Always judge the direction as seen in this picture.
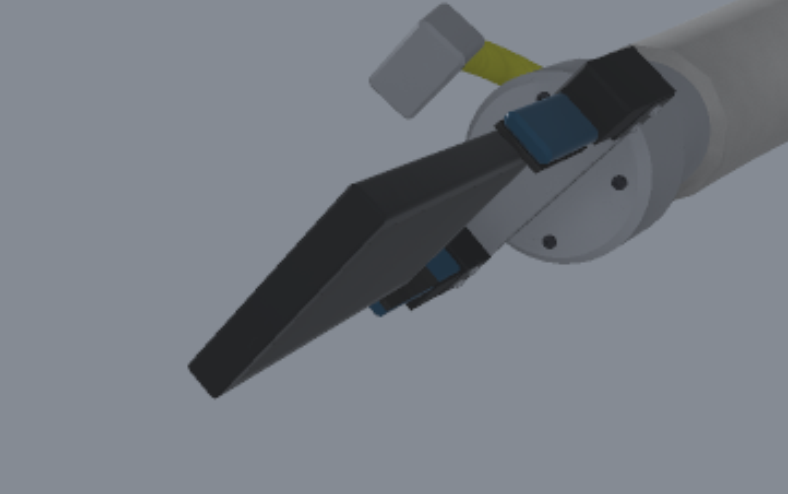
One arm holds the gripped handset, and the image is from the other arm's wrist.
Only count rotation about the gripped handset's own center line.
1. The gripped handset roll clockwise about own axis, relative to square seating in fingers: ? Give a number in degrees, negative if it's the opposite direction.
-2
